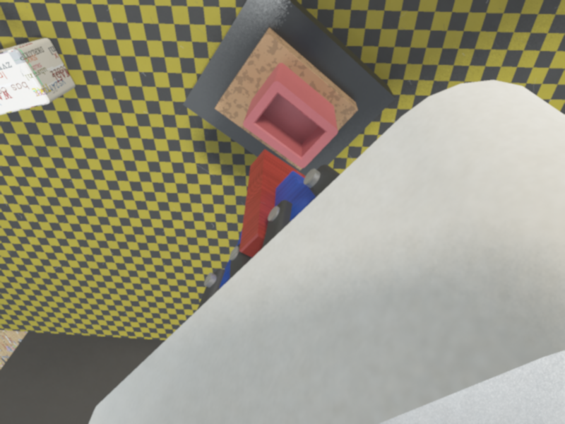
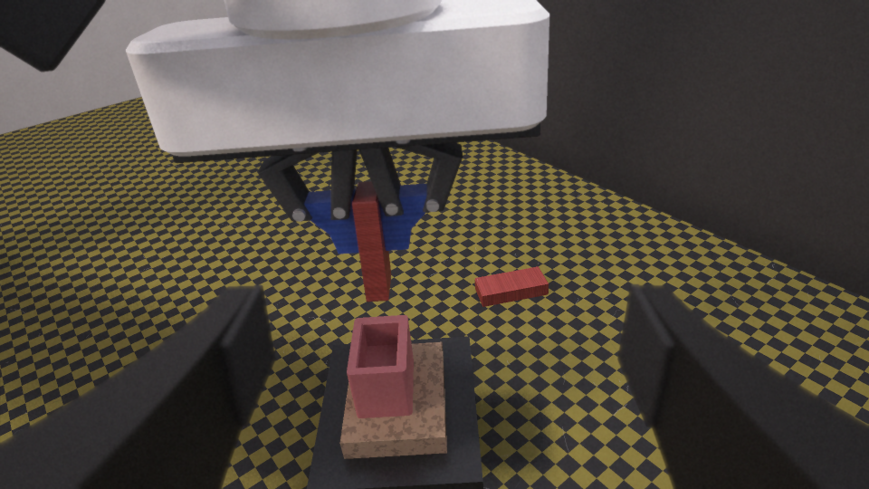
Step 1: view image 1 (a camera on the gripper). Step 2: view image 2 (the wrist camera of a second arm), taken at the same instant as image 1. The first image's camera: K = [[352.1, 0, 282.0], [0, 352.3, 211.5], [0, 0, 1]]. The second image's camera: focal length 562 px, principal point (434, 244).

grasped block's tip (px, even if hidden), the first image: (278, 170)
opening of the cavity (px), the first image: (290, 127)
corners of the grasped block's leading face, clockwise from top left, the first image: (265, 149), (303, 175), (290, 188), (252, 164)
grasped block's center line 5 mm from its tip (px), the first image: (278, 177)
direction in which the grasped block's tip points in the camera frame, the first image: [0.00, -0.65, 0.76]
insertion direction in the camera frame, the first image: [0.06, -0.60, 0.80]
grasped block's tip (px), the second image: (379, 288)
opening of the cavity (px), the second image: (378, 343)
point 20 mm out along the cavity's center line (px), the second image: (372, 309)
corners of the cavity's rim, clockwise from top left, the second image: (363, 323), (398, 321), (396, 364), (357, 366)
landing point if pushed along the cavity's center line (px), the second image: (388, 343)
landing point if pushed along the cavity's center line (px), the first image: (283, 134)
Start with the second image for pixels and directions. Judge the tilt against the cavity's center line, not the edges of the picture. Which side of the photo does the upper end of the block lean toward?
The right.
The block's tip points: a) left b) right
a
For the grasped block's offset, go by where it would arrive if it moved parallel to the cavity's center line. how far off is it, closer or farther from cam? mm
closer, 1.4 mm
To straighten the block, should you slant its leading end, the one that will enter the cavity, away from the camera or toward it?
away
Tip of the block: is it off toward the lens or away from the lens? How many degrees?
Toward the lens, 5°
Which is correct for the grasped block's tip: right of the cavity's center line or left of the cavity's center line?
right
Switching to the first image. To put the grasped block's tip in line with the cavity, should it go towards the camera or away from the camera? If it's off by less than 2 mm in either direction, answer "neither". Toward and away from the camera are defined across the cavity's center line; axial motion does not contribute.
towards
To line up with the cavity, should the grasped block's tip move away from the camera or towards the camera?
towards
